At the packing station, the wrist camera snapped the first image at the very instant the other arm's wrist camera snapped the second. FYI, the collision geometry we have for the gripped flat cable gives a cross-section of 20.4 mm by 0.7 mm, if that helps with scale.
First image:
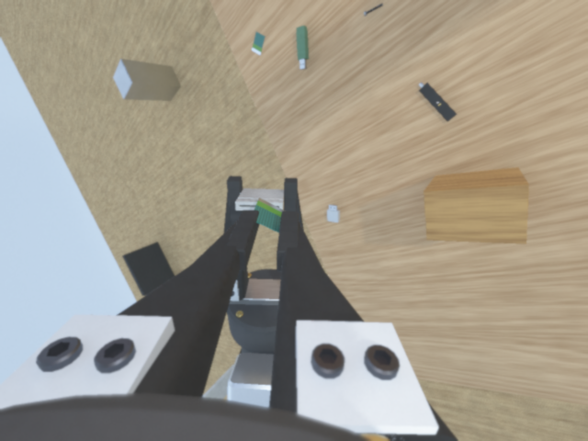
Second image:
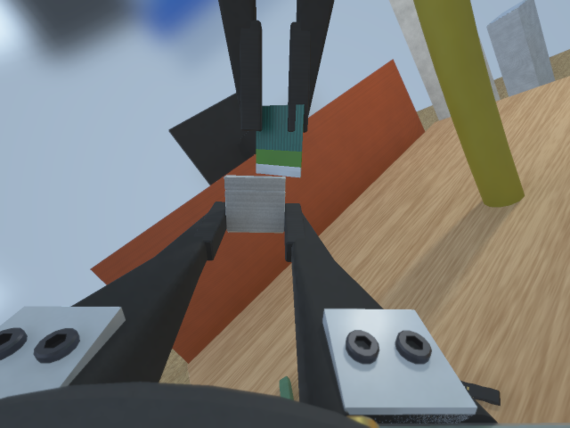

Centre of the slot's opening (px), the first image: [259, 206]
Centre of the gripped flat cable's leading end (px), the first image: [276, 206]
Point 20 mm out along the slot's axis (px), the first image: [253, 222]
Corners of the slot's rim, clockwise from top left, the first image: [239, 204], [279, 206], [279, 208], [239, 207]
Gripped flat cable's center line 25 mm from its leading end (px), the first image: [272, 227]
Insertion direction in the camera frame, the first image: [0.00, -0.41, 0.91]
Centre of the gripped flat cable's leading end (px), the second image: [277, 175]
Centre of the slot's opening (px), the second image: [255, 176]
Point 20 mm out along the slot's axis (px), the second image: [255, 125]
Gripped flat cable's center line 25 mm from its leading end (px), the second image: [279, 109]
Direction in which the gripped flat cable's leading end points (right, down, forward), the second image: [-0.03, 0.95, 0.30]
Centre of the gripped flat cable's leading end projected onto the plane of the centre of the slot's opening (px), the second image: [277, 177]
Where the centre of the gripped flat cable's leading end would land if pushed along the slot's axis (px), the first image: [276, 206]
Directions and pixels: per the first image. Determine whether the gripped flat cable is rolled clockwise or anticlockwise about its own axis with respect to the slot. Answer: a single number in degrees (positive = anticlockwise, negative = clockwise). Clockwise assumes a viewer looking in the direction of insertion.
-27
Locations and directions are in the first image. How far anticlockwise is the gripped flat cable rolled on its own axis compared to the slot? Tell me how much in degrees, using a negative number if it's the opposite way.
-27
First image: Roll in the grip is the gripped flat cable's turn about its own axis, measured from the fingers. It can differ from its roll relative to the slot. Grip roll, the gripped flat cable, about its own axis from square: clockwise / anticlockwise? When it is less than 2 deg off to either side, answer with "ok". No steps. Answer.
Clockwise
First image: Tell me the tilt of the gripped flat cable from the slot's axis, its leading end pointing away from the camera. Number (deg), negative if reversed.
0
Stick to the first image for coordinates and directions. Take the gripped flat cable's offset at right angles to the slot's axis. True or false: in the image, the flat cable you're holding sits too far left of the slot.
False
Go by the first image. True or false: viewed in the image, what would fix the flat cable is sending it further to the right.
False
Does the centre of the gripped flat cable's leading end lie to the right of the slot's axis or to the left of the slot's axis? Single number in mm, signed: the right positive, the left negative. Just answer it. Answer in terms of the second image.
9
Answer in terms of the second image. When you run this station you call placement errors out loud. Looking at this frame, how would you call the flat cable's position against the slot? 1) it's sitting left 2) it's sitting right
2
